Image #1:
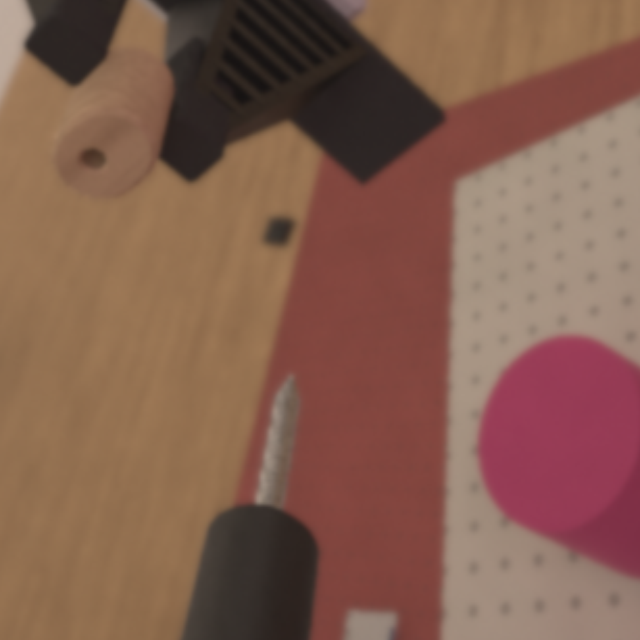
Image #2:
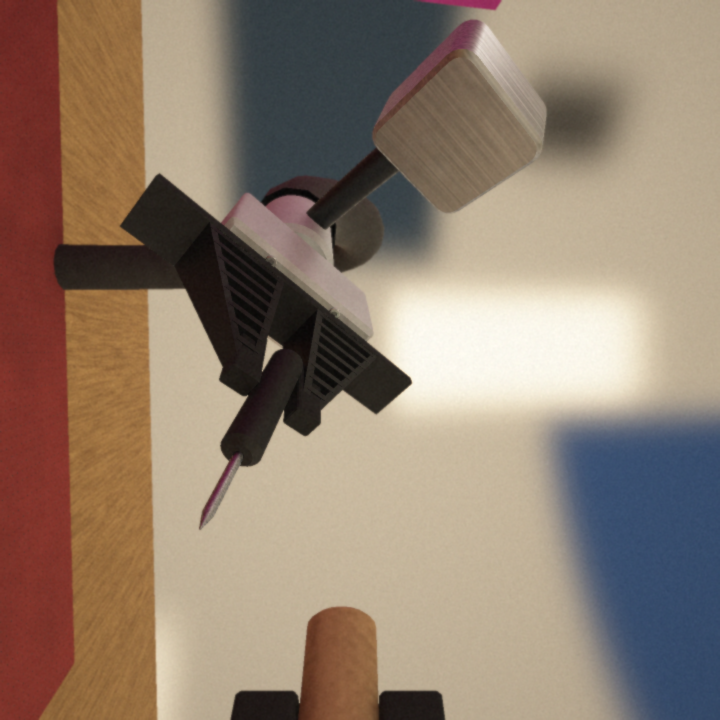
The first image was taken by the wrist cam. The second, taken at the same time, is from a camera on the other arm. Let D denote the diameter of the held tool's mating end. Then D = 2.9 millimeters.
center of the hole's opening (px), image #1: (93, 160)
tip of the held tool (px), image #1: (291, 375)
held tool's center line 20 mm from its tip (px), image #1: (269, 503)
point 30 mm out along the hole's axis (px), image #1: (39, 316)
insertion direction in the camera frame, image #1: [0.07, -0.47, 0.88]
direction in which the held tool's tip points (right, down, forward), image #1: [0.18, -0.39, 0.90]
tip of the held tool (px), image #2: (199, 529)
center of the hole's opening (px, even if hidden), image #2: (345, 631)
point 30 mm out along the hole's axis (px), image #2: (348, 507)
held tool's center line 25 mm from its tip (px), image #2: (240, 452)
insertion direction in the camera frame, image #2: [0.00, 0.51, -0.86]
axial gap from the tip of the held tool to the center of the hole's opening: 18.8 mm
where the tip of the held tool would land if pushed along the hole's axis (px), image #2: (169, 614)
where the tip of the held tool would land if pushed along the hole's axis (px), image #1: (293, 276)
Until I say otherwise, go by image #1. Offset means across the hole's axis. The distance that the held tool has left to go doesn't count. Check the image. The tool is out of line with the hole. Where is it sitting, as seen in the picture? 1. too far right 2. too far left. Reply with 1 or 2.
1
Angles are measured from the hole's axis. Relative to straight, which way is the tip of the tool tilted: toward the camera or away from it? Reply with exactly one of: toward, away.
away
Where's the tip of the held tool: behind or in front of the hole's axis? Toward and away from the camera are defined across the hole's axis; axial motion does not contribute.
behind
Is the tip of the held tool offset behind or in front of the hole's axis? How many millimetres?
13.7 mm behind
